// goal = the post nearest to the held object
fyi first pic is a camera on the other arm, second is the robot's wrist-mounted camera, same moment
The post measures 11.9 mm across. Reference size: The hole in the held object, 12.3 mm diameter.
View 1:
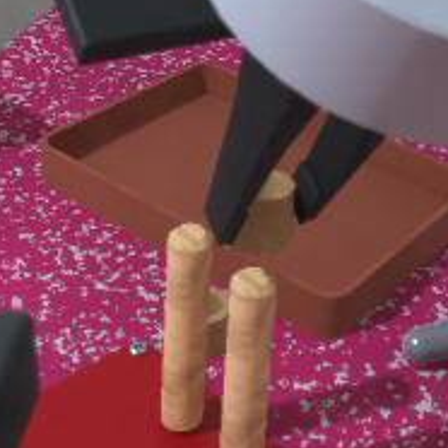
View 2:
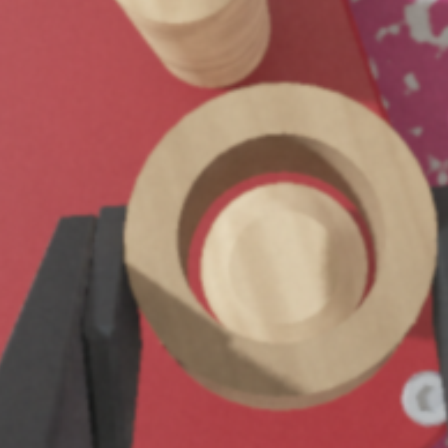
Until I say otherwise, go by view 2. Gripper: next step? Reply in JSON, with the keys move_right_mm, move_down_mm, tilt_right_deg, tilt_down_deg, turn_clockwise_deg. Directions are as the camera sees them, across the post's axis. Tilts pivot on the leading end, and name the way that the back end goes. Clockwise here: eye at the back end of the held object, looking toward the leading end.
{"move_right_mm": 0.0, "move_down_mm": 0.1, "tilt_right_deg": 0, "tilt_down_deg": 7, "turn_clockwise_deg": 0}
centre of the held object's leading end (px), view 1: (256, 237)
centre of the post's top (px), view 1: (254, 276)
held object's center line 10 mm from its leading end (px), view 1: (257, 200)
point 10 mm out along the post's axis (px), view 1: (256, 243)
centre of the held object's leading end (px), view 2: (282, 266)
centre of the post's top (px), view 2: (284, 267)
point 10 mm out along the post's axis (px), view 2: (282, 268)
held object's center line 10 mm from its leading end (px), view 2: (281, 246)
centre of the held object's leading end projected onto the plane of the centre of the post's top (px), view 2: (284, 265)
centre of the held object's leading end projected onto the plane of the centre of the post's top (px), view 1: (254, 276)
